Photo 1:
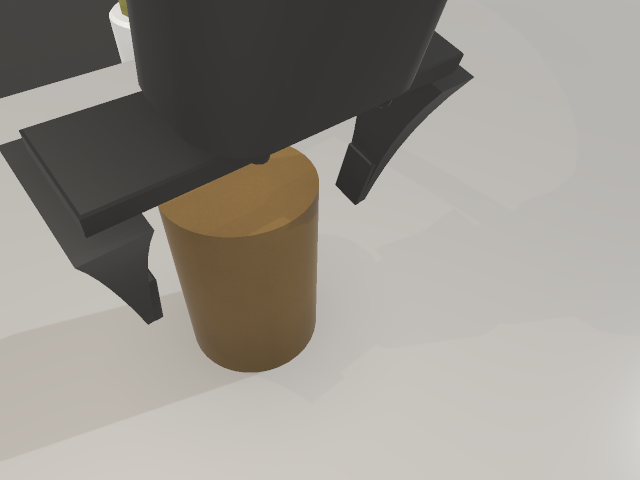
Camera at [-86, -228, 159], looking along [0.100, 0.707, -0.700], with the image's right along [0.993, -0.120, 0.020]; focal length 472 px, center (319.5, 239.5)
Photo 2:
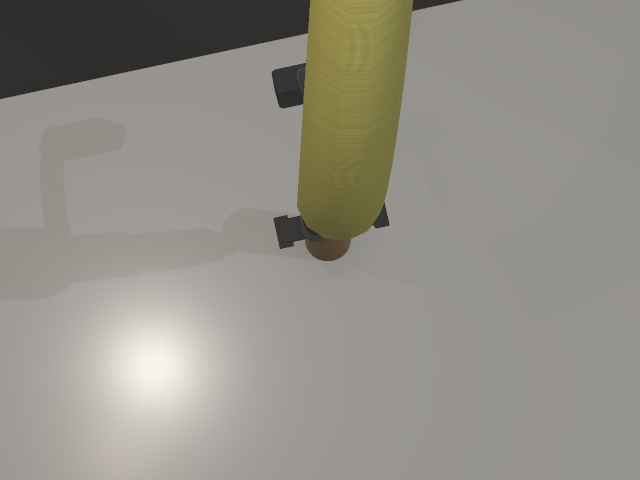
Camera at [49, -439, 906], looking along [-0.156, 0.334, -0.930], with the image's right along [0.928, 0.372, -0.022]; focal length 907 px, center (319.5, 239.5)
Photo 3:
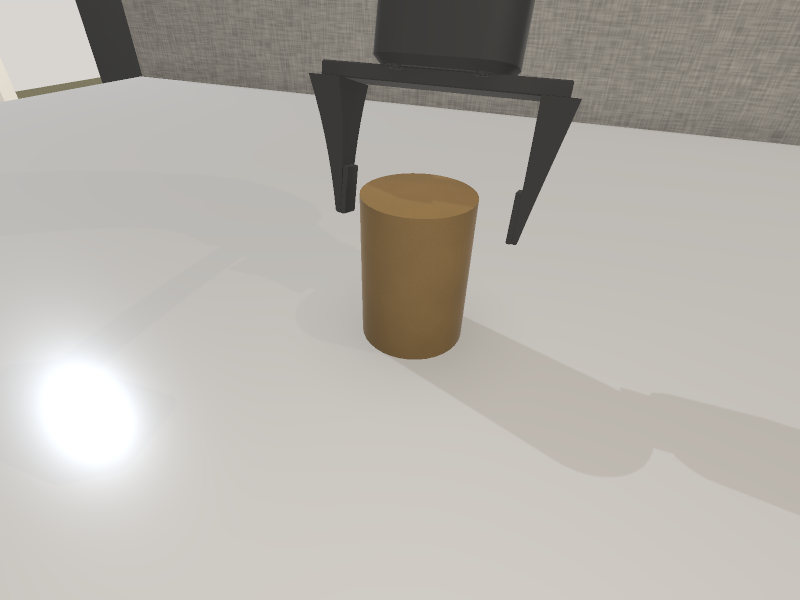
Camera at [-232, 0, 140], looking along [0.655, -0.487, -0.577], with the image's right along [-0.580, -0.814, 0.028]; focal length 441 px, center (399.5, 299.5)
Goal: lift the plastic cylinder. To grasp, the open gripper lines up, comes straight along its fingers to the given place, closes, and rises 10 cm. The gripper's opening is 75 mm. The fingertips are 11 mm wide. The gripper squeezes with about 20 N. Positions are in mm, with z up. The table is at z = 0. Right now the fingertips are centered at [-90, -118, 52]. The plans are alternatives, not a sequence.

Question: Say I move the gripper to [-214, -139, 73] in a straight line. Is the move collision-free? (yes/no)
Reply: no

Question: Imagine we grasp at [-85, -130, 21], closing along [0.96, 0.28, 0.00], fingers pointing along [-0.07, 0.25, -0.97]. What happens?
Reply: It slips out as the fingers close.

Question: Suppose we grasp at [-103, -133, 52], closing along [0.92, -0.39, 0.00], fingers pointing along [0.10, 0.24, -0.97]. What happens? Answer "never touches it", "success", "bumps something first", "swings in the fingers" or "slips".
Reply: slips

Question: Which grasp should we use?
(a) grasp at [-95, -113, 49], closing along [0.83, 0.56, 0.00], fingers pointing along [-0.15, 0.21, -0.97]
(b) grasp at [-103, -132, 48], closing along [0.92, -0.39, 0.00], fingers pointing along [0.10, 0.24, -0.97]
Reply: (a)

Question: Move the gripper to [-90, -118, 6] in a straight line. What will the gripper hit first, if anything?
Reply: The plastic cylinder

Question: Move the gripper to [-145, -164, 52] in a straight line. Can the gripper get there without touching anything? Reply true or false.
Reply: false
